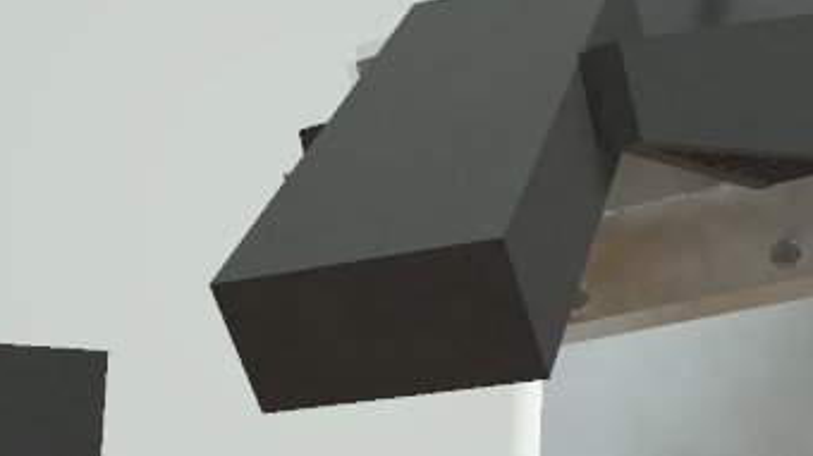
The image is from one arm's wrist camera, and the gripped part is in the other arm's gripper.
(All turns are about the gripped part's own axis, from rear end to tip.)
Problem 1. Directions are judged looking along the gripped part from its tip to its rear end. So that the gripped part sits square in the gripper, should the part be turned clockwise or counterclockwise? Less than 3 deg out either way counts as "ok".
counterclockwise
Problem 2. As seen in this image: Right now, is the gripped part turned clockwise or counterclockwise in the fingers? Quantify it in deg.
4 deg clockwise
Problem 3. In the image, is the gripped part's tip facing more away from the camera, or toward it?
toward
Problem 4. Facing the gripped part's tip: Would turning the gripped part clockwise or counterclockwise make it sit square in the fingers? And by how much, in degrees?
4 deg counterclockwise
